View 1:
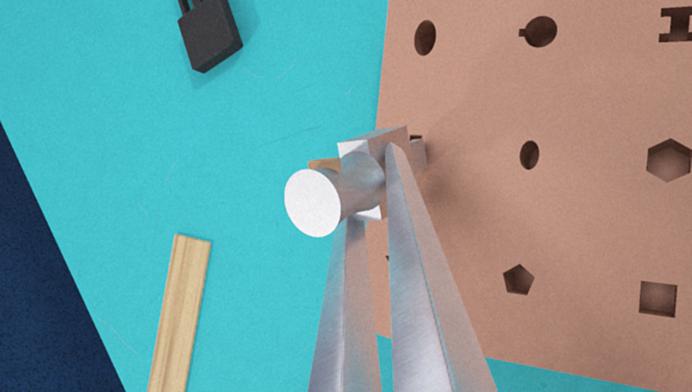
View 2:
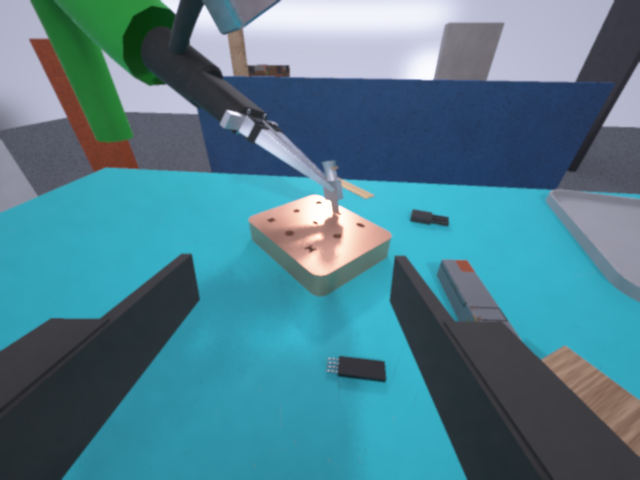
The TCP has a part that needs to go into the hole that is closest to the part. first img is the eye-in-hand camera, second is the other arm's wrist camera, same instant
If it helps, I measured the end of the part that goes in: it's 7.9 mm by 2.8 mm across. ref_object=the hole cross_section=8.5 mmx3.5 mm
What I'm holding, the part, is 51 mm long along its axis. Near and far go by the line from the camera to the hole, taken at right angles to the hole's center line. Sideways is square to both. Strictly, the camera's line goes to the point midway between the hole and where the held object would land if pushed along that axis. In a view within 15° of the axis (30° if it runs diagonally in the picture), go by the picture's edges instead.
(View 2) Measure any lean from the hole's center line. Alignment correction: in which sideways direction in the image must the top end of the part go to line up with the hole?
Right
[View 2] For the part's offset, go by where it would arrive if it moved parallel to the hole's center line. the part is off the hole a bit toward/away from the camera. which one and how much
toward, 1 mm
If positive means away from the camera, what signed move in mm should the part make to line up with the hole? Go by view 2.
+1 mm
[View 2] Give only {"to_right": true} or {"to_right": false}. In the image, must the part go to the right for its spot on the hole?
{"to_right": true}
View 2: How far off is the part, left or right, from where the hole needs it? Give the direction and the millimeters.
2 mm left
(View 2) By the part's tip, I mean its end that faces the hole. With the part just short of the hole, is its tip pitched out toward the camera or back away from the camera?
Out toward the camera
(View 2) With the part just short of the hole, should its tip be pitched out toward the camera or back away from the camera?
Back away from the camera
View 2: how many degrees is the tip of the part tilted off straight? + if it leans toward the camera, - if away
+17°
